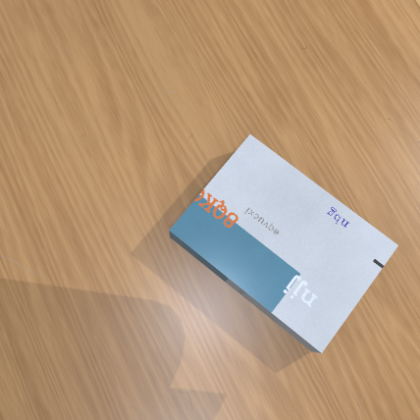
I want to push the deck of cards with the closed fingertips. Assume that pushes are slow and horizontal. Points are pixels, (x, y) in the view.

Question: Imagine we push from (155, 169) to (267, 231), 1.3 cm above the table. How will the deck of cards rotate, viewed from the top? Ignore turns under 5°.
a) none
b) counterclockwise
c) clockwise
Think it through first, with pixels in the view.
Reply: In the view, it goes mostly right.
The center of mass is at (280, 241).
The push's line passes through the center of mass.
Pushing right, through the center of mass, slides it with almost no turn.
Answer: a
